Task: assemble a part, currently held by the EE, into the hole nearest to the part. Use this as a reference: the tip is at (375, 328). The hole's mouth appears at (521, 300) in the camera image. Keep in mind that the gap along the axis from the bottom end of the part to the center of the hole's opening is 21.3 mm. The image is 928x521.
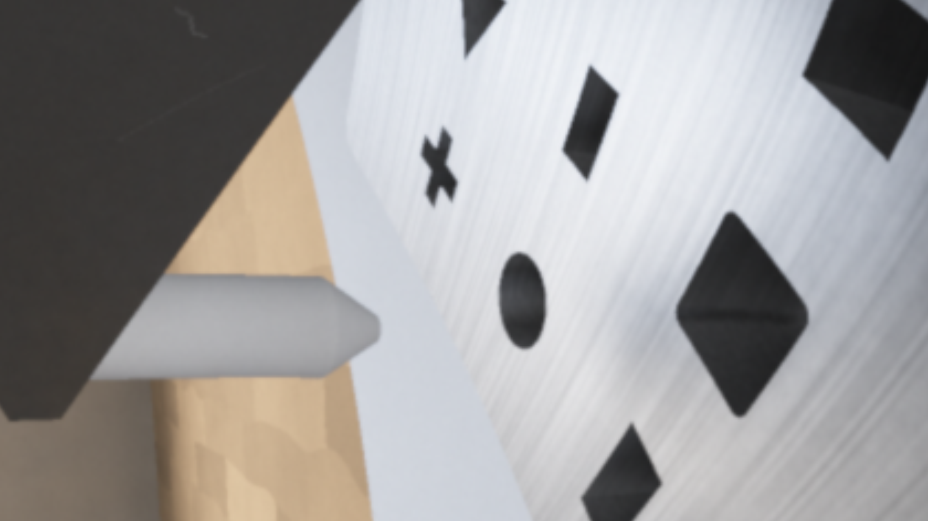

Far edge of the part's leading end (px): (370, 328)
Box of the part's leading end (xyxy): [370, 315, 381, 342]
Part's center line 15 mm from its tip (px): (255, 326)
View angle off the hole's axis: 59°
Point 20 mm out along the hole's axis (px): (380, 302)
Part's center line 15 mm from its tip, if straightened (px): (255, 334)
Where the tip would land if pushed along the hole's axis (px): (526, 325)
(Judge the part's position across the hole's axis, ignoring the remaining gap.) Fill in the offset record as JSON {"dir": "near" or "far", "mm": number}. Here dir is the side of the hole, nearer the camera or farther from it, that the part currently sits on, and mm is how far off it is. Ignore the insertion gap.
{"dir": "near", "mm": 1}
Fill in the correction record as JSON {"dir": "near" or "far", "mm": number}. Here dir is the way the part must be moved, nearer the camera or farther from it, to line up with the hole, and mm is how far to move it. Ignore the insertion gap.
{"dir": "far", "mm": 1}
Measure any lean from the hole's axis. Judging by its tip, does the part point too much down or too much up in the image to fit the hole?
down
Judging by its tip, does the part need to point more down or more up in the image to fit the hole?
up
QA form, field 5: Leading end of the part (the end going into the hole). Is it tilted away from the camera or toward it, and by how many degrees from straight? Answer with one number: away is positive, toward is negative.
2°
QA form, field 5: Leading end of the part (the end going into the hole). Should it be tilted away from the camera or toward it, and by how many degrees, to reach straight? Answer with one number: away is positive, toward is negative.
-2°
